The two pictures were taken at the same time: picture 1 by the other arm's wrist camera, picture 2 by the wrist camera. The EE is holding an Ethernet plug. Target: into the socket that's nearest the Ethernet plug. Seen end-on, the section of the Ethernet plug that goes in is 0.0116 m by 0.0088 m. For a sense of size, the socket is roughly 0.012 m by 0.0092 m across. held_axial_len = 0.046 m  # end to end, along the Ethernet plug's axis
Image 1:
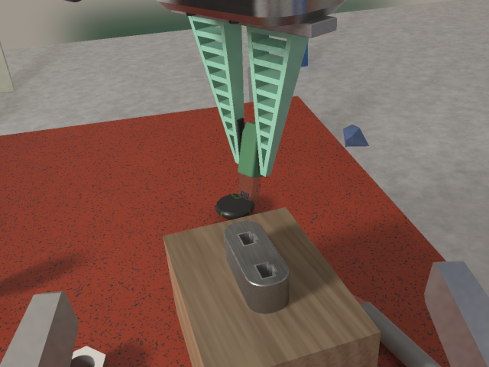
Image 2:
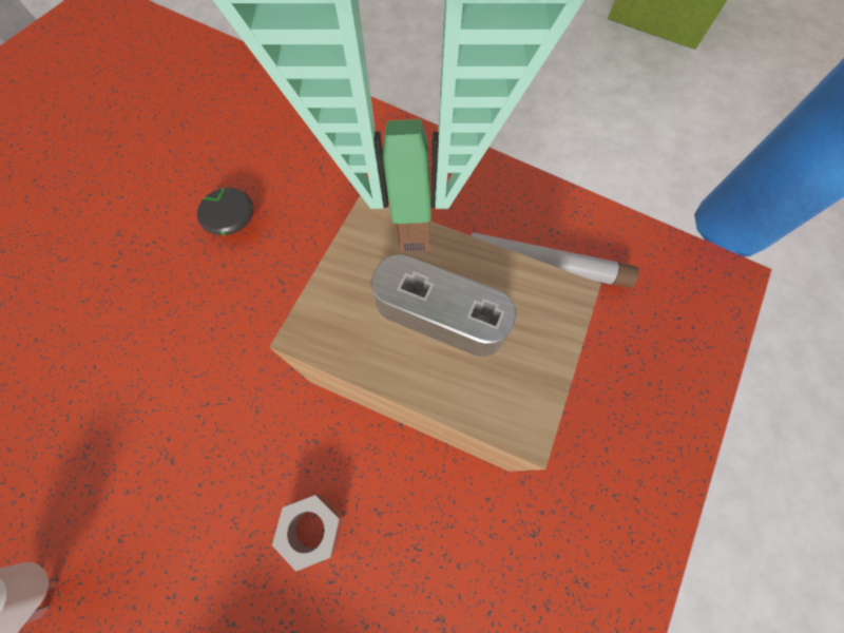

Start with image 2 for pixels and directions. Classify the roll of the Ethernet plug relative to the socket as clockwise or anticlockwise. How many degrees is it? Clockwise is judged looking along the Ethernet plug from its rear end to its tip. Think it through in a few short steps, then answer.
Across its tip, its midline runs from (400, 246) to (430, 244)
Matched to the socket, that would run from (401, 242) to (428, 249)
So it's rolled about 23° anticlockwise
Answer: anticlockwise, 23°
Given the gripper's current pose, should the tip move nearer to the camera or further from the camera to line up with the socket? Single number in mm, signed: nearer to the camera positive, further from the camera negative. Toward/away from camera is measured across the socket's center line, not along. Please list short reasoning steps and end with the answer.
Image 2: tip at (415, 245), socket at (415, 286)
Image 1: tip at (248, 197), socket at (246, 238)
Let g be the gap along the axis, d the offset away from image 2's camera, and s the offset to the right in image 2
s ≈ 0.4 mm
In image 2 it looks 15.9 mm out along the axis: 0.44 g + 0.9 d = 15.9
In image 1 it looks 24.9 mm out along the axis: 0.81 g + 0.39 d - 0.44 s = 24.9
Solving: g = 29.4 mm, d = 3.3 mm
Answer: 3.3
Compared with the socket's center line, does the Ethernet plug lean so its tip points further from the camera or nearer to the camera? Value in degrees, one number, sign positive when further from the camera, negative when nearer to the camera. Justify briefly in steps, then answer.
If it were straight, the Ethernet plug would be seen about 32° from end-on
It's seen about 49° from end-on
Its rear end leans 49 - 32 = 17° further from the camera, so its tip points nearer to the camera
Answer: -17
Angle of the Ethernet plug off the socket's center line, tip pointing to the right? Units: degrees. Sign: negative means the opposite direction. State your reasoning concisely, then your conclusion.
Tip at (415, 245)
30 mm back along its center line: (408, 175)
If it were straight, that would be at (413, 194)
The difference has a component of 4.8 px to the left
At about 3.12 px/mm, that's 4.8 / 3.12 = 1.5 mm
Its rear end leans asin(1.5 / 30) = 3° that way, so its tip points to the right
Answer: 3
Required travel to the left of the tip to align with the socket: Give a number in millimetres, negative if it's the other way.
0.4
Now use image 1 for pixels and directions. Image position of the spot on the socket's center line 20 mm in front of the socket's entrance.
(244, 212)
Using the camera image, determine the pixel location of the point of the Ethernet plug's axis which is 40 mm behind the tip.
(256, 133)
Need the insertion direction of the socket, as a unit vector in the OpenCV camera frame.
[0.07, 0.86, 0.51]
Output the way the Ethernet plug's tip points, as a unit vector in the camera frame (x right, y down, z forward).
[-0.12, 0.95, 0.28]
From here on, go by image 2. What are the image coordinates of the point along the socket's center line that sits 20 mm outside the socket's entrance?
(414, 265)
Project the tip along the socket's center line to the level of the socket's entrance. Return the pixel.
(416, 280)
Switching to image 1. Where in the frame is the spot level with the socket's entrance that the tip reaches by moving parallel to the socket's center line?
(250, 236)
